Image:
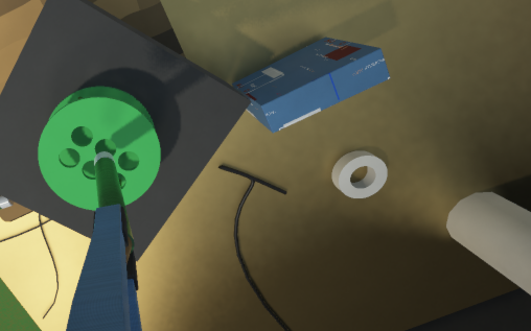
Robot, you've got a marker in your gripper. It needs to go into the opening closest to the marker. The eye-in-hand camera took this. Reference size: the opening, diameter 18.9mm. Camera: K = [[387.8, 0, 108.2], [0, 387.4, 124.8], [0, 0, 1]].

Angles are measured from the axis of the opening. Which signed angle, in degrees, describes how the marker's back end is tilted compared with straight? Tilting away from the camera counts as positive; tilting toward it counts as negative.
-3.6°
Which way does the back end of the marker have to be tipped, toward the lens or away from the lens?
Away from the lens
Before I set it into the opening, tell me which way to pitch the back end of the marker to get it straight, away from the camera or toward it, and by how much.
Away from the camera by 3.6°
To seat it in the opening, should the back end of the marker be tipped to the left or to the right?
left
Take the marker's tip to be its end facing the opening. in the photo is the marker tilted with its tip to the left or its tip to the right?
left
